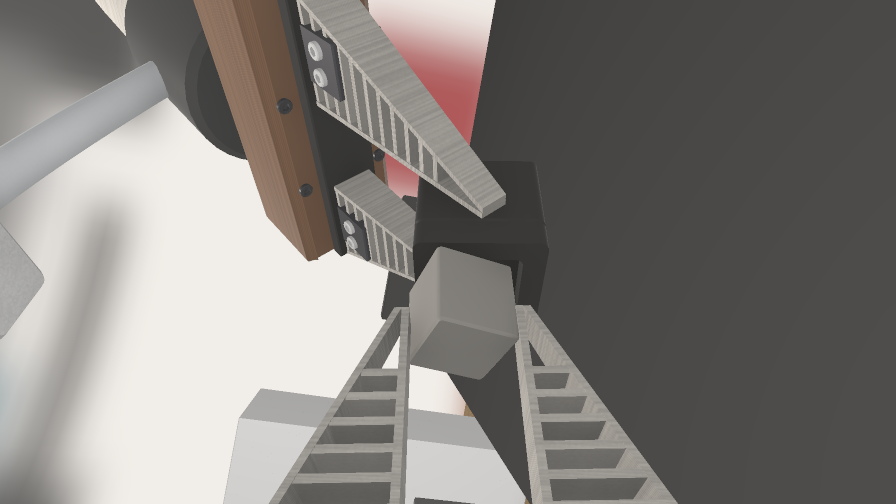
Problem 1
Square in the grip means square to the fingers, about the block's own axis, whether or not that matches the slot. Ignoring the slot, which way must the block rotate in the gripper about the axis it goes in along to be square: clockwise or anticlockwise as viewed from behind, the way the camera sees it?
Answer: anticlockwise
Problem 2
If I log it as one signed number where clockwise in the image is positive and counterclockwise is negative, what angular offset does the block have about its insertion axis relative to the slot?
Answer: 24°
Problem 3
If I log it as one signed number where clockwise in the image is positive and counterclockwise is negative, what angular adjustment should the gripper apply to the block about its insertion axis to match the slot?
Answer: -24°
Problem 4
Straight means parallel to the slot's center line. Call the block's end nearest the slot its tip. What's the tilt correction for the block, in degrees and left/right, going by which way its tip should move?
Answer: 2° right
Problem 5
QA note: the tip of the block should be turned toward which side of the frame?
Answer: Right
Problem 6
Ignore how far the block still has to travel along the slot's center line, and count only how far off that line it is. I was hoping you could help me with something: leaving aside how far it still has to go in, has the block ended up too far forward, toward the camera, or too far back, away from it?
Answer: forward
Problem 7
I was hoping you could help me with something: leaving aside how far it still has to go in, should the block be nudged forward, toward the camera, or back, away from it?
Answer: back
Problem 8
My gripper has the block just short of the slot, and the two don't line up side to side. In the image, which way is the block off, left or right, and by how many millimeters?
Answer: Left, 4.9 mm
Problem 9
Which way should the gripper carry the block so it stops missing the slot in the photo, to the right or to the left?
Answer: It should carry it to the right.
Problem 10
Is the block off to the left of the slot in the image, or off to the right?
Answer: It's off to the left.
